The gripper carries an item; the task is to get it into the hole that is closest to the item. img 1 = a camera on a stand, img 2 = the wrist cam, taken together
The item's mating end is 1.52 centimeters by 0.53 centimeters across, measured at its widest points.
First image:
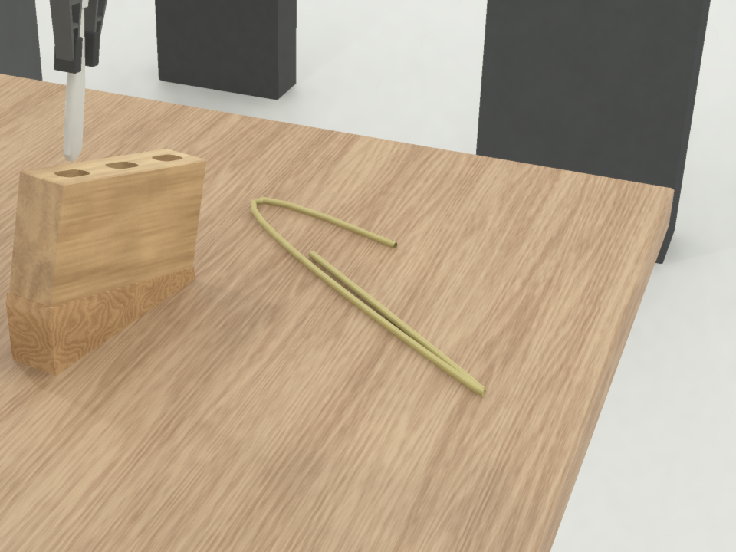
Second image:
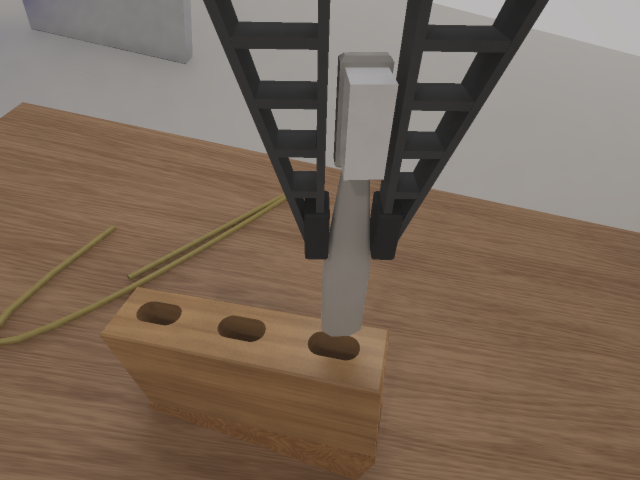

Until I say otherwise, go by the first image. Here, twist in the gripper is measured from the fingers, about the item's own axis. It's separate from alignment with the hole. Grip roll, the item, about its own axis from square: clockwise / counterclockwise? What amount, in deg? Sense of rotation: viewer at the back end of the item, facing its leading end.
Counterclockwise, 3°
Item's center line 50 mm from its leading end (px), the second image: [349, 236]
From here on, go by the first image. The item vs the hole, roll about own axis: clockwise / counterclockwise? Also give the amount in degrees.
Counterclockwise, 18°
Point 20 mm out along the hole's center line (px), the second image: [331, 314]
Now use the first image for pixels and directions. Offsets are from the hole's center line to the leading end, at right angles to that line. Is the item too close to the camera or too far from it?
Too close
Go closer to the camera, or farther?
Farther.
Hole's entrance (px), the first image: [72, 173]
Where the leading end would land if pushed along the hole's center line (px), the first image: [70, 174]
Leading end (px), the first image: [72, 159]
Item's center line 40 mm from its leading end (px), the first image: [76, 79]
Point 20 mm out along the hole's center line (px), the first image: [76, 134]
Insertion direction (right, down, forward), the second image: [0.06, 0.74, 0.67]
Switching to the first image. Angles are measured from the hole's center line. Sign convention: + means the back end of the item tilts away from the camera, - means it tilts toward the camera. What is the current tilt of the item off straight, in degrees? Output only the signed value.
-3
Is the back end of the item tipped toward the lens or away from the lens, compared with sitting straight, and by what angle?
Toward the lens, 3°
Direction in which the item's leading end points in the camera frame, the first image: [-0.12, 0.93, 0.34]
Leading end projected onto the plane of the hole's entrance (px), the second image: [340, 344]
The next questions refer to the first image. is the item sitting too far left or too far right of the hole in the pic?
too far left
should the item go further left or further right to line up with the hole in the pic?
further right
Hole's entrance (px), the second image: [333, 345]
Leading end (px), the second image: [340, 332]
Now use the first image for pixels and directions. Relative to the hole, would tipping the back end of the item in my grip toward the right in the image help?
Yes
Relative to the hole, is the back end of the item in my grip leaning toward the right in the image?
No
